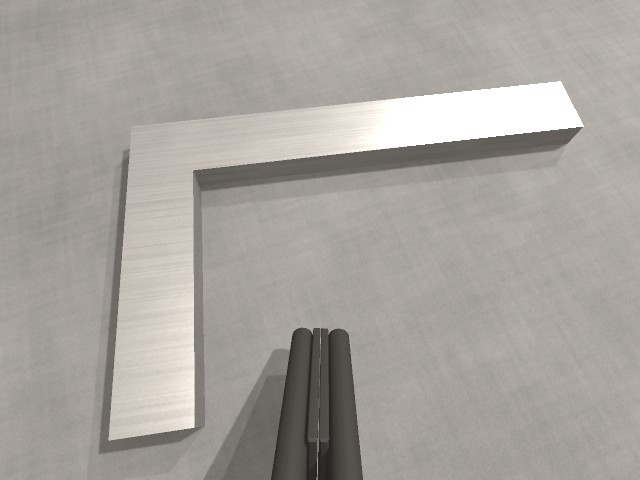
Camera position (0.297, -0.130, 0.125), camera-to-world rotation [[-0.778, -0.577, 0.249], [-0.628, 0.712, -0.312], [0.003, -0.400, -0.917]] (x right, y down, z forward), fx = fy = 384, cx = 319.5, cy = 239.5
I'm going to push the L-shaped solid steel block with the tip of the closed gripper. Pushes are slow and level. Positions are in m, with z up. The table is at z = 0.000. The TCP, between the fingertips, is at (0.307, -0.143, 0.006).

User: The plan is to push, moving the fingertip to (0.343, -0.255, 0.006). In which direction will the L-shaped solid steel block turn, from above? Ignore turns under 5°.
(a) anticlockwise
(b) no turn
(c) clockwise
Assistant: a

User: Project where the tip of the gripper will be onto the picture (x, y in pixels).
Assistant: (421, 75)

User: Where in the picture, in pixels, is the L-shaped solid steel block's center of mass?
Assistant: (300, 180)

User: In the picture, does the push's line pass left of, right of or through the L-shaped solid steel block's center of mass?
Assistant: Right of it
